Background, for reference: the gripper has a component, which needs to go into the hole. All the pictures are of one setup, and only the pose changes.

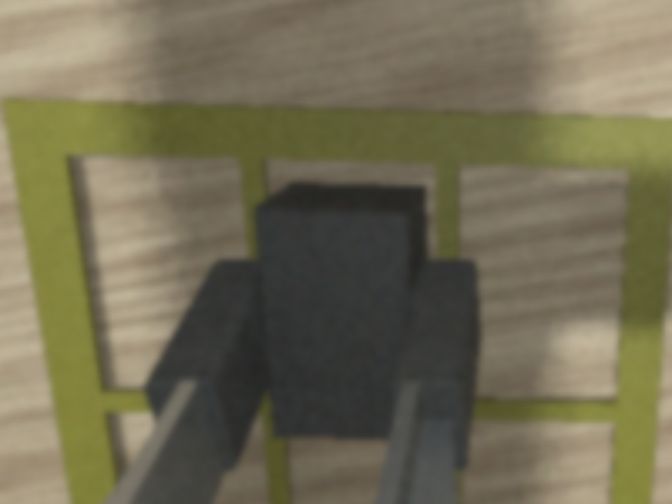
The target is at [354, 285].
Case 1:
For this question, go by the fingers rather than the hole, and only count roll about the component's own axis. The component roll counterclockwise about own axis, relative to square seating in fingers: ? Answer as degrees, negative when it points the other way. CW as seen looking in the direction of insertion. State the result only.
-2

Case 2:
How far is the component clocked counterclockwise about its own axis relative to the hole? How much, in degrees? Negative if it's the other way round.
0

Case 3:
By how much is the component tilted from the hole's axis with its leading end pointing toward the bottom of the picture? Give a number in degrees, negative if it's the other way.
0

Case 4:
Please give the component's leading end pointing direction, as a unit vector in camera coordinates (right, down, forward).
[-0.01, -0.32, 0.95]

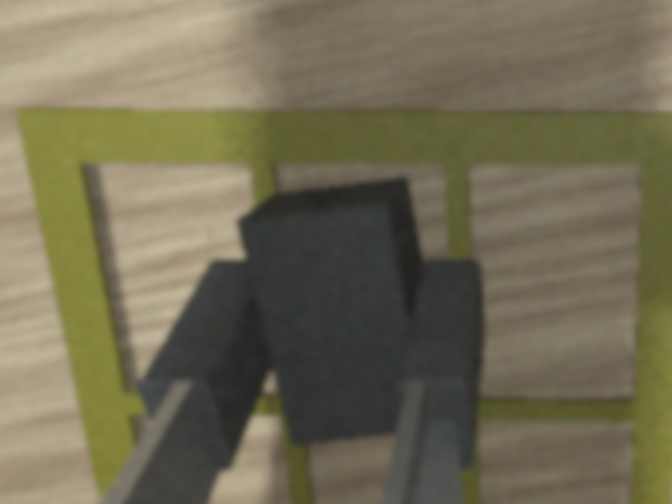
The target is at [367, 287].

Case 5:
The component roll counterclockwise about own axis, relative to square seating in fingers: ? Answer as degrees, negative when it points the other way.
7

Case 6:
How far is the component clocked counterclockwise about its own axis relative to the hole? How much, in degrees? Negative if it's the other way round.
7

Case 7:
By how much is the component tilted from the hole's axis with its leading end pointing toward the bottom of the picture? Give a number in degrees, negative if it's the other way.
2

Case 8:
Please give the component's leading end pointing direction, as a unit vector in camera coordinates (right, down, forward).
[-0.01, -0.32, 0.95]

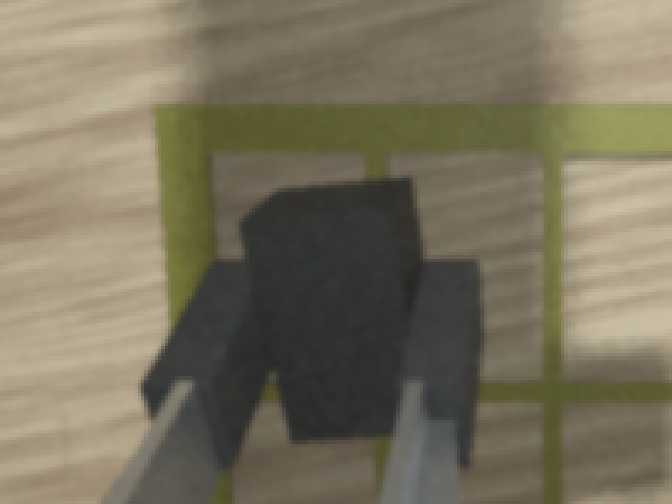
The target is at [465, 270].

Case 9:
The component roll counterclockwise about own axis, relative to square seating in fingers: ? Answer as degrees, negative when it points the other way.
5

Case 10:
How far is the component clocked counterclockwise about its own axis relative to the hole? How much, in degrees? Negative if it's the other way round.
5

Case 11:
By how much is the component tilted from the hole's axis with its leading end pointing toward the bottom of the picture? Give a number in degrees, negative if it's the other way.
-13

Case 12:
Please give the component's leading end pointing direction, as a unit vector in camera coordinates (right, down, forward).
[0.01, -0.37, 0.93]
